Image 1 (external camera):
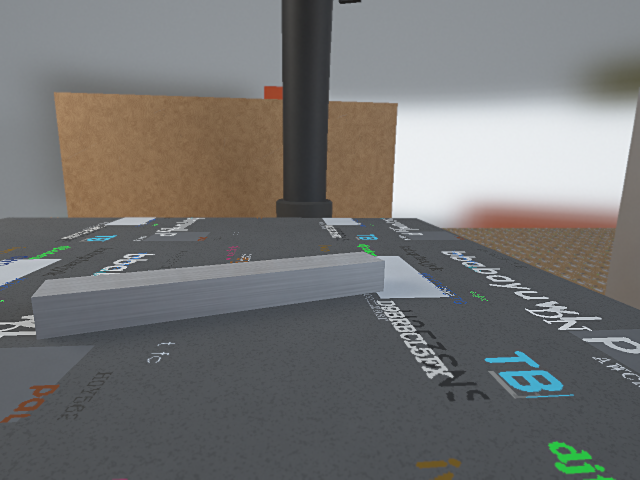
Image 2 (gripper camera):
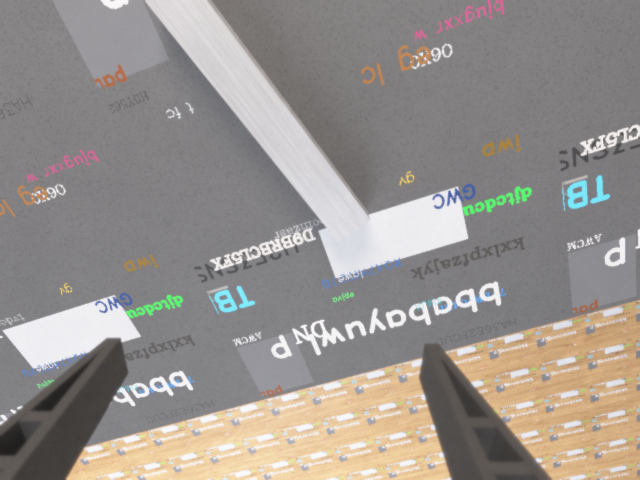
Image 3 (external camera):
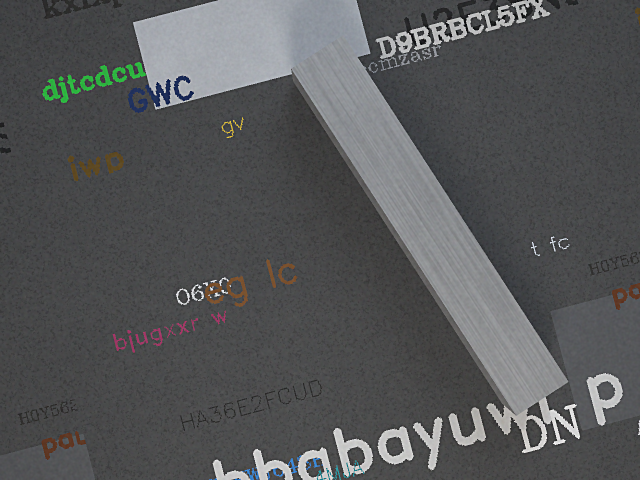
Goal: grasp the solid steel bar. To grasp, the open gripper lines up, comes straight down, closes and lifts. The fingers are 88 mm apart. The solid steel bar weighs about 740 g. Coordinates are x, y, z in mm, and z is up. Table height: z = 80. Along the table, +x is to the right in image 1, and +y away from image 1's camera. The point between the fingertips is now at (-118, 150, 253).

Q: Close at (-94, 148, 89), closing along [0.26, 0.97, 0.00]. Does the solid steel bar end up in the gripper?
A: No.
